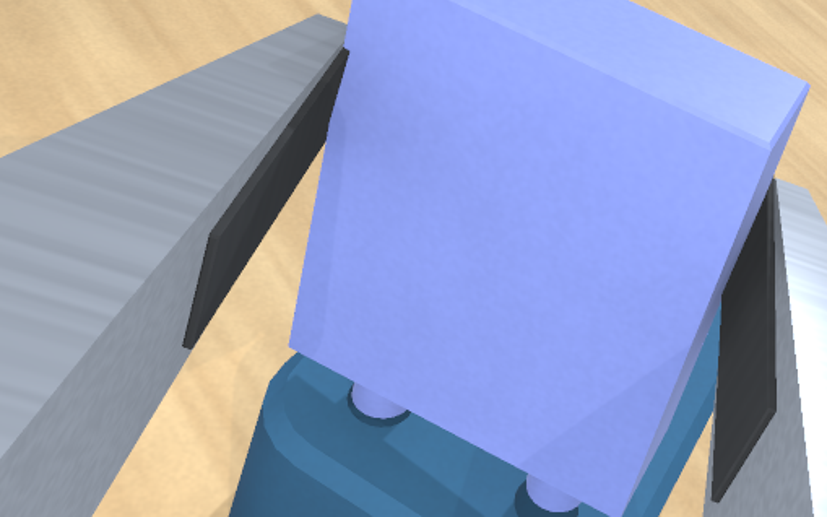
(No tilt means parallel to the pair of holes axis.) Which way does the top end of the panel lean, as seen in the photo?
Left
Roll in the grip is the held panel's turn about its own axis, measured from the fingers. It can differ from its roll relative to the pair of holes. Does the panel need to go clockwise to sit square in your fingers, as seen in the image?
No
